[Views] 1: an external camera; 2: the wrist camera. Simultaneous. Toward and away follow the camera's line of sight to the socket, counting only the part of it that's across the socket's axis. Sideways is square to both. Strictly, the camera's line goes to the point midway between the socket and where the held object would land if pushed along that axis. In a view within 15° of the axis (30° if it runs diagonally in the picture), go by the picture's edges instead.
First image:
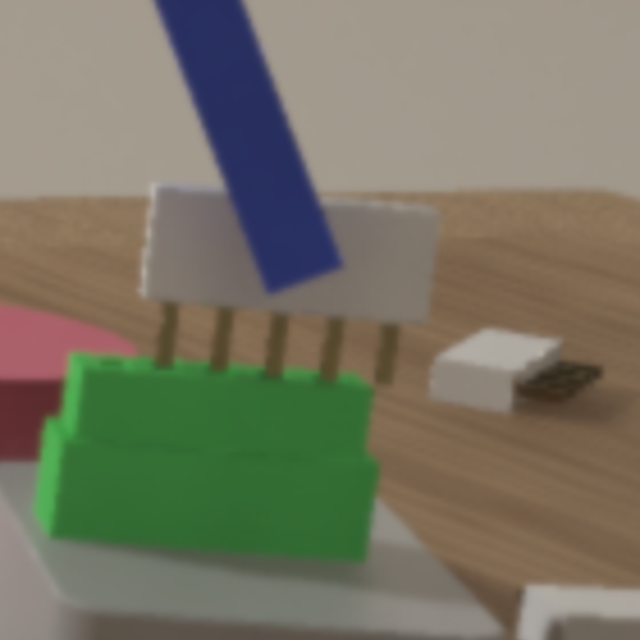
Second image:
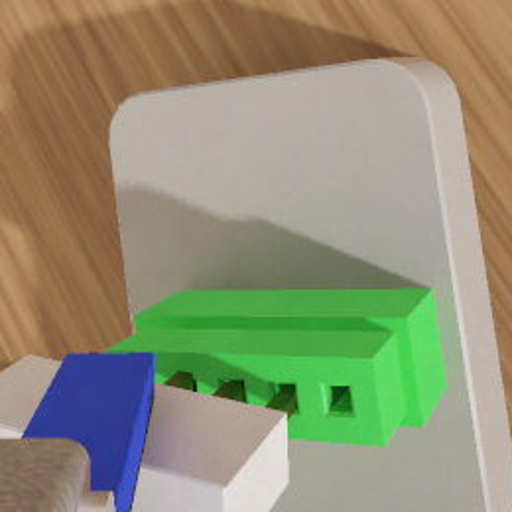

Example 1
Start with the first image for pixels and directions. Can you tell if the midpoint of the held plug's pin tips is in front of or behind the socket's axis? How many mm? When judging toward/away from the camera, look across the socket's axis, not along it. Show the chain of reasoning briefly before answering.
The first image: leading end at (273, 374), socket at (220, 370)
The second image: leading end at (186, 379), socket at (233, 394)
Let g be the gap along the axis, d the offset away from the first image's camera, and s the offset to the right in the first image
s ≈ 7.6 mm
In the first image it looks 0.4 mm out along the axis: 0.98 g + 0.2 d = 0.4
In the second image it looks -5.8 mm across the axis (down is positive): 0.66 d - 0.75 s = -5.8
Solving: g = 0.4 mm, d = -0.2 mm
Final answer: 0.2 mm in front
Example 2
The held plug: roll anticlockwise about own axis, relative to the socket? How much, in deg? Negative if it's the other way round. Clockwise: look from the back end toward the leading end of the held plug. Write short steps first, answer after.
Across its leading end, its midline runs from (155, 363) to (391, 385)
Matched to the socket, that would run from (158, 366) to (388, 382)
So it's rolled about 9° clockwise
Final answer: -9
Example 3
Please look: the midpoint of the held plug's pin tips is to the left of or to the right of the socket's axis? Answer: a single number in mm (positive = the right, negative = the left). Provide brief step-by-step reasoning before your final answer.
Leading end at (273, 374), socket at (220, 370)
Gap along the axis ≈ 0.4 mm
Pushed straight in, it lands at (272, 377)
Its miss has a component of 52.3 px to the right
Scale that way ≈ 6.87 px/mm
Offset = 52.3 / 6.87 = 7.6 mm
Final answer: 7.6
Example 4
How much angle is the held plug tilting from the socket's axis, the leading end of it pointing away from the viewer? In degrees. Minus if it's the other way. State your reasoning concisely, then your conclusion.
If it were straight, the held plug would be seen about 78° from end-on
It's seen about 82° from end-on
Its back end leans 82 - 78 = 4° away from the viewer, so its leading end points toward the viewer
Final answer: -4
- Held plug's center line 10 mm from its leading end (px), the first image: (281, 308)
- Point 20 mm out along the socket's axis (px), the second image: (157, 459)
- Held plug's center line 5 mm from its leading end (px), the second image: (168, 395)
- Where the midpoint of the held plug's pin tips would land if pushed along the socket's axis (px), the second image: (187, 378)
